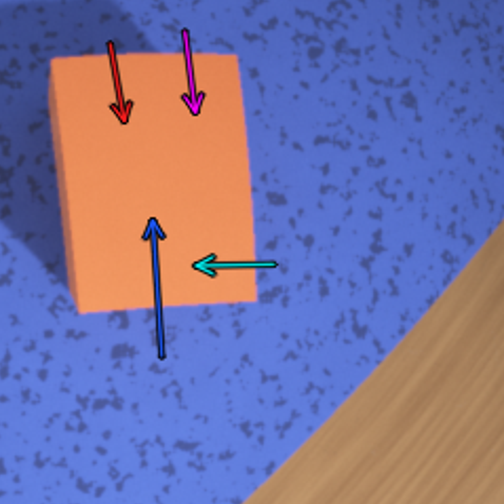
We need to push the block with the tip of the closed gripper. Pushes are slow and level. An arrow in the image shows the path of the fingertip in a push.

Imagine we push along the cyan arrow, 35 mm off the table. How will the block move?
It slides, and turns clockwise by about 20° (seen from above).
